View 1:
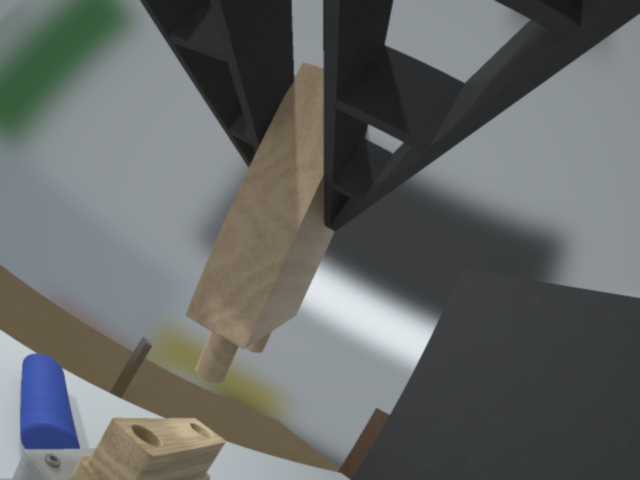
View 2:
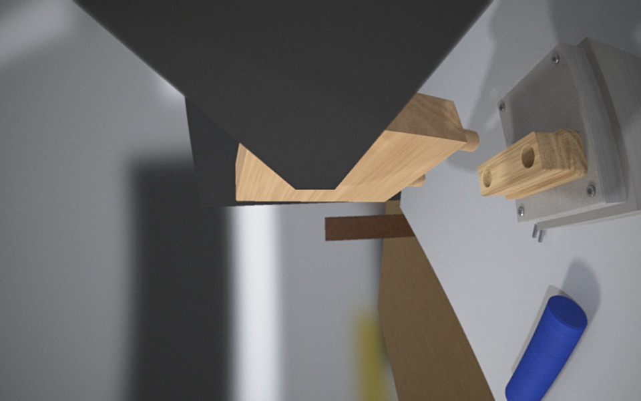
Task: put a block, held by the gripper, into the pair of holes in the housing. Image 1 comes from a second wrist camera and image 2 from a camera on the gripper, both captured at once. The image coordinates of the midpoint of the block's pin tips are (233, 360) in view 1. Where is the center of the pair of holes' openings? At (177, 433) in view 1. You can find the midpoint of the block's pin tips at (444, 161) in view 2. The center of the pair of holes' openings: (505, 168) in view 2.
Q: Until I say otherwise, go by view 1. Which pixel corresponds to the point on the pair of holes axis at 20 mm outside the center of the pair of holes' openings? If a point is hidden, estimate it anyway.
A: (212, 376)
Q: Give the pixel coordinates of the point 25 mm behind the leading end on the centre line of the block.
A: (269, 279)
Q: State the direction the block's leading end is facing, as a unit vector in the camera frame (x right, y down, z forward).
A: [-0.41, 0.91, 0.01]
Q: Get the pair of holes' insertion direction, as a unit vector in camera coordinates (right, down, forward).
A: [-0.50, 0.81, -0.29]
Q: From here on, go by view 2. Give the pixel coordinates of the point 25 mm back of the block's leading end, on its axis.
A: (389, 156)
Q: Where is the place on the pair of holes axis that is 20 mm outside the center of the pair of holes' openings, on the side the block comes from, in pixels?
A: (462, 168)
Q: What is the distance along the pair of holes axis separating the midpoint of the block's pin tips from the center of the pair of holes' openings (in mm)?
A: 27.1
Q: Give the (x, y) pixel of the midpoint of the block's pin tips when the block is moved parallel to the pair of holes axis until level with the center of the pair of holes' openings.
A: (504, 161)
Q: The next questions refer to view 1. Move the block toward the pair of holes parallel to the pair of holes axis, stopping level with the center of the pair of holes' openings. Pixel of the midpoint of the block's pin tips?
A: (185, 439)
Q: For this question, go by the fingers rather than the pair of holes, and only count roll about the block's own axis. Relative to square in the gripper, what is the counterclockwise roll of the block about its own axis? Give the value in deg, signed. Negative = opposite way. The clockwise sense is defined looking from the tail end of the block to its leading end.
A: 1.3
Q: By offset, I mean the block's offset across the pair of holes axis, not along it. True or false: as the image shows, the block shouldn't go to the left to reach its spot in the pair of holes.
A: False
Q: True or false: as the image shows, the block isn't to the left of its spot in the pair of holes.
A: True
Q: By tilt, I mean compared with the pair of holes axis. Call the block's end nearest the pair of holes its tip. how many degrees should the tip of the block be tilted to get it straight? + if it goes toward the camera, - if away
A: +17.6°
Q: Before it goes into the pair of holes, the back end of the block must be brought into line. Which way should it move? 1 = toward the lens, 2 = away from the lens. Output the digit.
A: 2
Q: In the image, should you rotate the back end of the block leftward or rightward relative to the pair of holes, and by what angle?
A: Rightward, 7.8°
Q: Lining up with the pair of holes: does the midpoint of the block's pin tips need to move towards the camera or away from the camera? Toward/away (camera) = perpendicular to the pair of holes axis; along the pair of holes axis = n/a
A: away
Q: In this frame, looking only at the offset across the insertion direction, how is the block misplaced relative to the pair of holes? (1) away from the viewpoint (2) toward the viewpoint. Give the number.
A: 2
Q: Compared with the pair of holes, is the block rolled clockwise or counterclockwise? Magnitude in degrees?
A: 9.2 deg counterclockwise
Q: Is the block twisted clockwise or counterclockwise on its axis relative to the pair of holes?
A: counterclockwise
